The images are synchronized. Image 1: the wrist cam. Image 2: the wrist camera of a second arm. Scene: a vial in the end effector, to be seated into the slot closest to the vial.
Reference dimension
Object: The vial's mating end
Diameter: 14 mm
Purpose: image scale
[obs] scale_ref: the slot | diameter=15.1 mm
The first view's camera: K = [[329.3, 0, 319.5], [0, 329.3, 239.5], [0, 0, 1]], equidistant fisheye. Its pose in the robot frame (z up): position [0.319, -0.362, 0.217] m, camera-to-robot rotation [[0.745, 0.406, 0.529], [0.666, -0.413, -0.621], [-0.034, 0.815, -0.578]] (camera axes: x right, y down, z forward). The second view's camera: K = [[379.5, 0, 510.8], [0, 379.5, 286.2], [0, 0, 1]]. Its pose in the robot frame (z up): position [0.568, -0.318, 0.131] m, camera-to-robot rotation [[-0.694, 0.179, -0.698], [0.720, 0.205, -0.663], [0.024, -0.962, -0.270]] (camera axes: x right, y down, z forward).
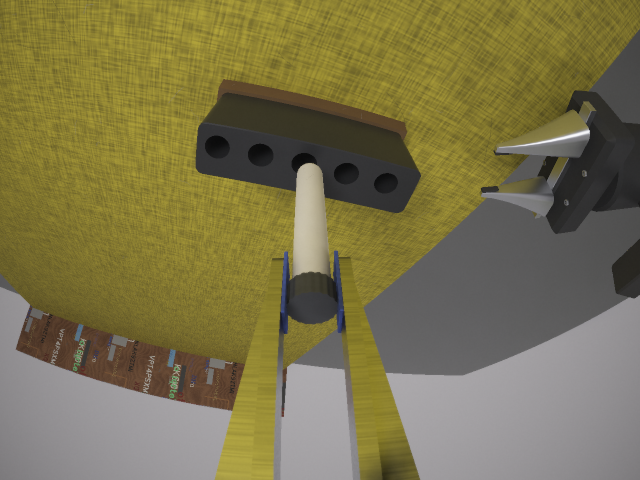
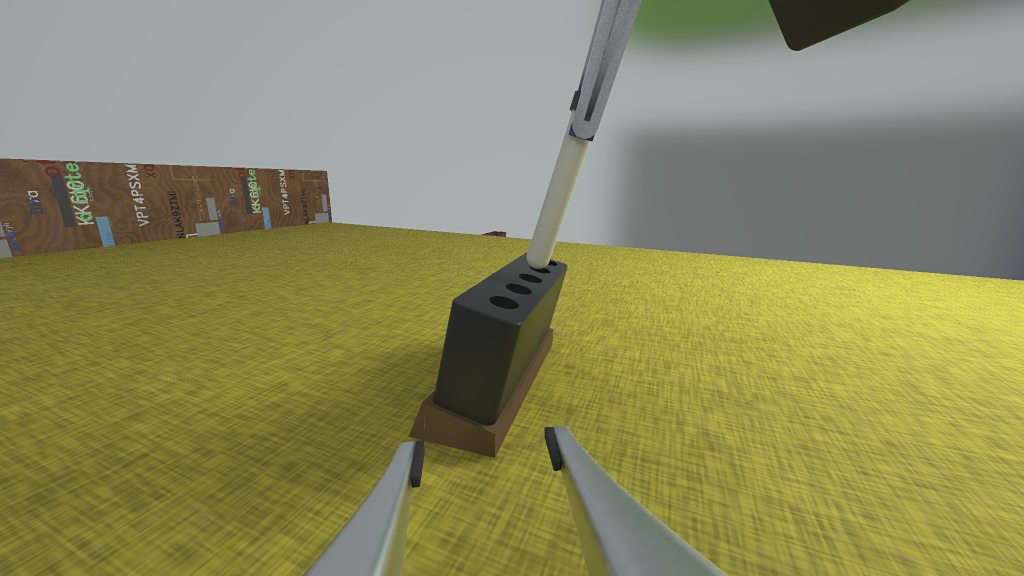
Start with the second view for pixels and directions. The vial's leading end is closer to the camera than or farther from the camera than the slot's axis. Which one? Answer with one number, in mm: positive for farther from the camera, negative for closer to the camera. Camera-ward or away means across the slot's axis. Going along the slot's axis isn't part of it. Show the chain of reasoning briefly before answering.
The second view: tip at (534, 267), slot at (530, 278)
The first view: tip at (309, 170), slot at (304, 164)
Let g be the gap along the axis, d the offset away from the second view's camera, and s the offset to the right in the second view
s ≈ 1.0 mm
In the second view it looks 6.7 mm out along the axis: 0.96 g + 0.29 d = 6.7
In the first view it looks 3.2 mm across the axis (right is positive): -1.0 d + 0.03 s = 3.2
Solving: g = 7.9 mm, d = -3.2 mm
So: -3.2

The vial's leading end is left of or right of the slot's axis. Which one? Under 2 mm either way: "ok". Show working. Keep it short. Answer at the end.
Tip at (534, 267), slot at (530, 278)
Gap along the axis ≈ 8.0 mm
Pushed straight in, it lands at (531, 280)
Its miss has a component of 1.6 px right
Scale that way ≈ 1.62 px/mm
Offset = 1.6 / 1.62 = 1.0 mm
So: ok

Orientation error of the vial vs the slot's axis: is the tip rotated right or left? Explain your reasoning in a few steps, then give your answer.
Tip at (534, 267)
50 mm back along its center line: (561, 186)
If it were straight, that would be at (556, 185)
The difference has a component of 4.8 px right
At about 1.78 px/mm, that's 4.8 / 1.78 = 2.7 mm
Its rear end leans asin(2.7 / 50) = 3° that way, so its tip points left
So: left

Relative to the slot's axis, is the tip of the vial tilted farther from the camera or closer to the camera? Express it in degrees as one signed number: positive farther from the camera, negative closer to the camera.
0
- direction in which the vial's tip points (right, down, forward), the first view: [-0.03, -0.64, 0.77]
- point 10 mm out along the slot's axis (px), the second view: (534, 263)
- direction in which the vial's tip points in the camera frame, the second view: [-0.28, 0.90, 0.33]
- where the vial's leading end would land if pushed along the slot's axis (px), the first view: (309, 163)
